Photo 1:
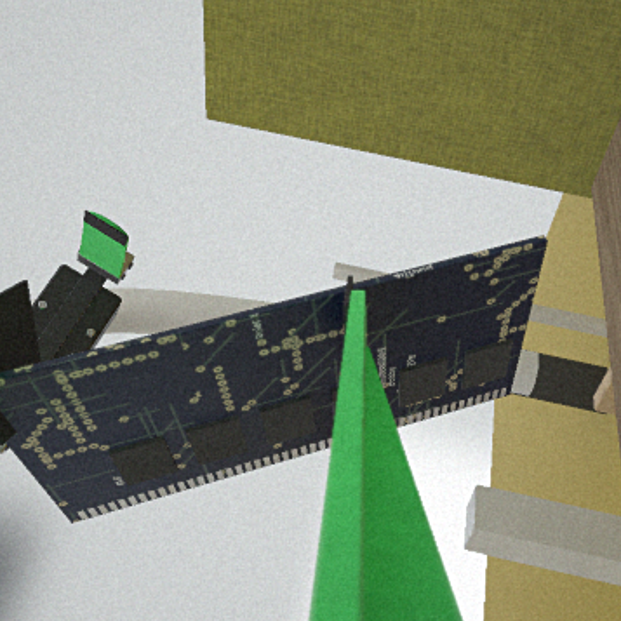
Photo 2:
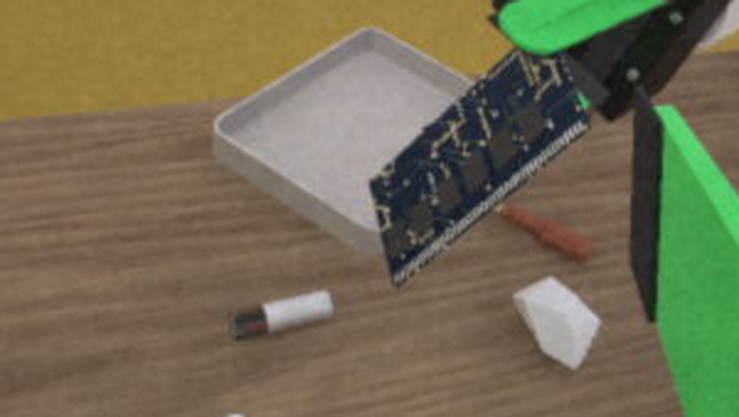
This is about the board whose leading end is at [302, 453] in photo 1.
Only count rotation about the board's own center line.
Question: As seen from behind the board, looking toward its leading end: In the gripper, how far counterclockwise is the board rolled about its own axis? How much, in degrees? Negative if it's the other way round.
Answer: 18
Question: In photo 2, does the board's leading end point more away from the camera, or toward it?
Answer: Toward
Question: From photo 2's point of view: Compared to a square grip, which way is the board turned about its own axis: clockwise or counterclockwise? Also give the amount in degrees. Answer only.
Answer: Clockwise, 18°
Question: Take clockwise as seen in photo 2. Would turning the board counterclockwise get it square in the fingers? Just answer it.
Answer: Yes
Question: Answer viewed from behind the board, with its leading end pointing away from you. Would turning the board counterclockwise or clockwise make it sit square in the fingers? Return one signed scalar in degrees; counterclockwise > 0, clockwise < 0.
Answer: -18
